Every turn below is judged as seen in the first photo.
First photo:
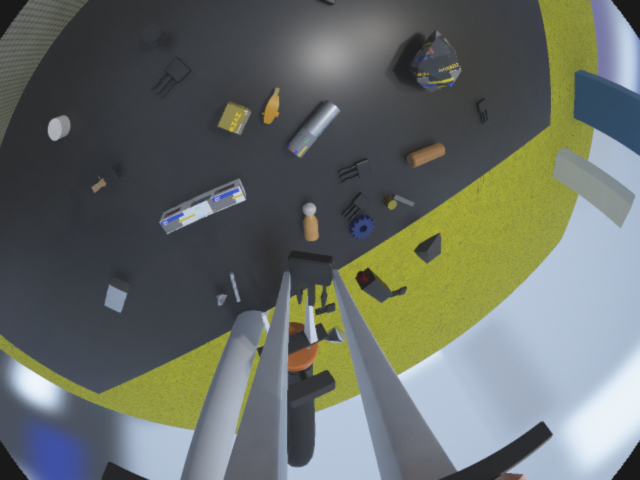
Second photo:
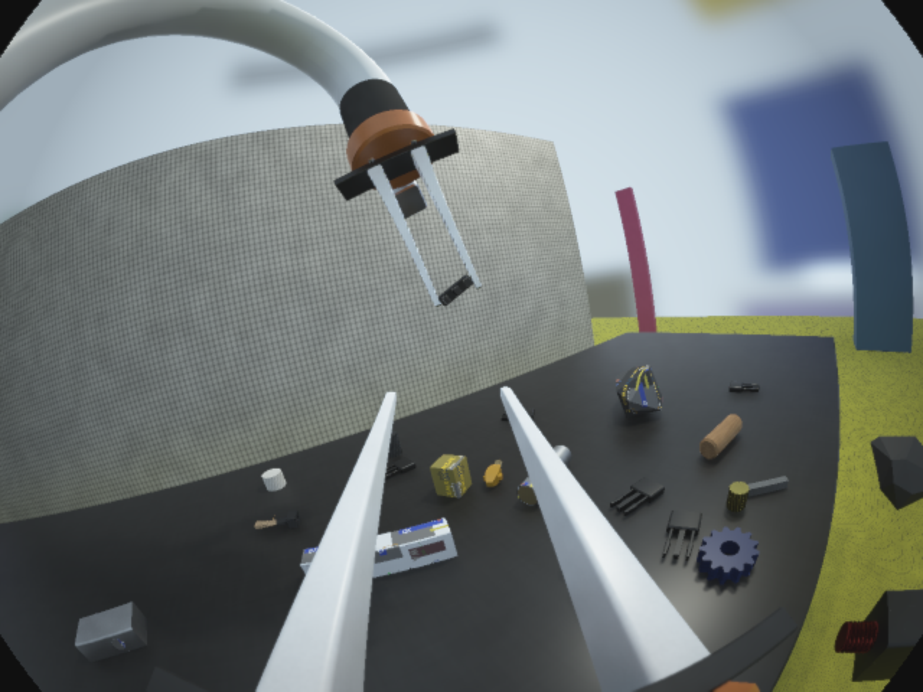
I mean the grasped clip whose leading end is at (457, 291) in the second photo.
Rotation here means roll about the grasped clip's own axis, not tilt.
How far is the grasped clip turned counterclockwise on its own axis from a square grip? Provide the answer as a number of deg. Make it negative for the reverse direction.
-16
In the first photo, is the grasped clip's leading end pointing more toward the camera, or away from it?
Away
